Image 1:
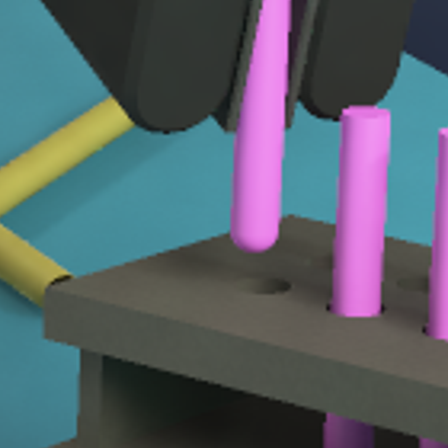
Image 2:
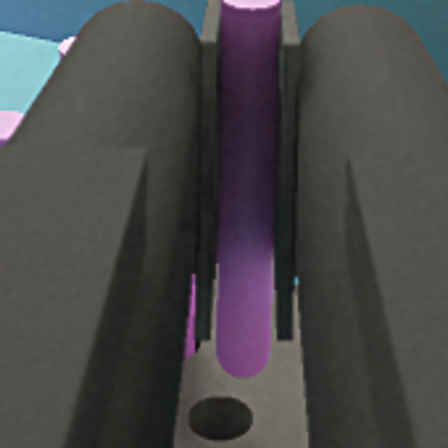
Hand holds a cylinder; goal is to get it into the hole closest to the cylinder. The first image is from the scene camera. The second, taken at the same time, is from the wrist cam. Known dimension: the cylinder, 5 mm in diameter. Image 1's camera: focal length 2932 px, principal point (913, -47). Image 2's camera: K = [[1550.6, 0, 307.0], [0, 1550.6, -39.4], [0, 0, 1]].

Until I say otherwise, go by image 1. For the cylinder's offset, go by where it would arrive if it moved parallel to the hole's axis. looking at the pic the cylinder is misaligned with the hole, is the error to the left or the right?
to the left
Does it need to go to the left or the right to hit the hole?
right
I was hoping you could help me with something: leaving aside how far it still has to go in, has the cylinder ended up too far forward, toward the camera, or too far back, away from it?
forward
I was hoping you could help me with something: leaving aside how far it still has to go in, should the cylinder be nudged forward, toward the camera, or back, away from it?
back
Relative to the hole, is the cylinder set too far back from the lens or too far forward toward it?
Too far forward toward the lens, 2.1 mm.
